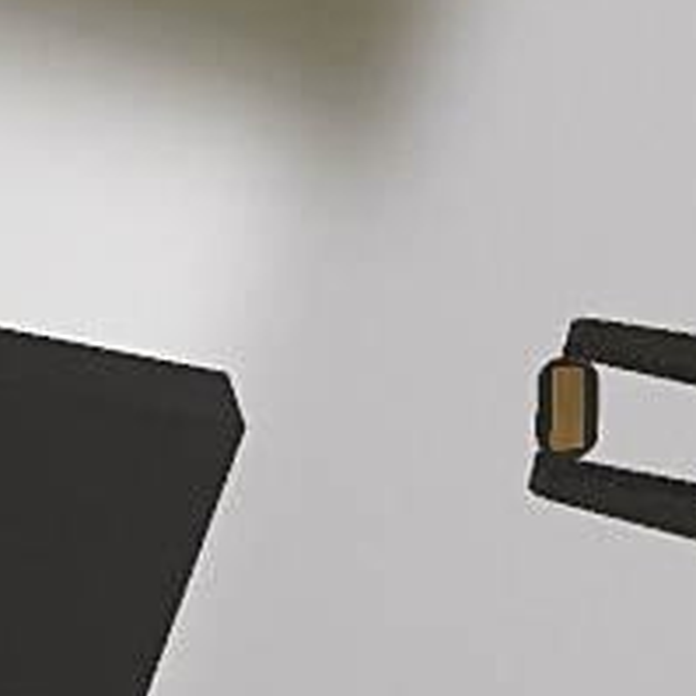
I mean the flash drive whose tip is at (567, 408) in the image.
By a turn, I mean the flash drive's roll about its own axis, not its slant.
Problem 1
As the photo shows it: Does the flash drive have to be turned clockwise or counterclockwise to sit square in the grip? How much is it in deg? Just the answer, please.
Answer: clockwise, 14°
